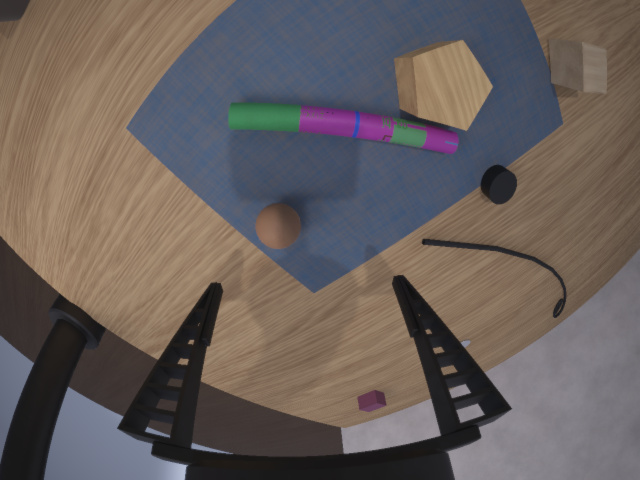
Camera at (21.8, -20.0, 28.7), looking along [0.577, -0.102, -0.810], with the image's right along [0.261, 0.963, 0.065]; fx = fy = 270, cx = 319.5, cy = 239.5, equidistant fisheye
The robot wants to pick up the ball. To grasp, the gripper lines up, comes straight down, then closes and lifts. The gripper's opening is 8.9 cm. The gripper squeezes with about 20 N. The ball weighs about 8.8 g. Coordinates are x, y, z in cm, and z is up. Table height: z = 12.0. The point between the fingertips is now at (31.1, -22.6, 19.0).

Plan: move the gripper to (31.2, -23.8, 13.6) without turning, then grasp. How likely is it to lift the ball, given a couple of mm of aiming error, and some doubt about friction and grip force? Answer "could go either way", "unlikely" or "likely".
likely

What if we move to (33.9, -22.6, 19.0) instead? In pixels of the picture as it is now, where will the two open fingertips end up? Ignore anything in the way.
(245, 318) and (395, 310)

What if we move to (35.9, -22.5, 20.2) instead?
(259, 351) and (403, 342)

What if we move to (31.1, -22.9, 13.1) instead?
(236, 226) and (364, 222)
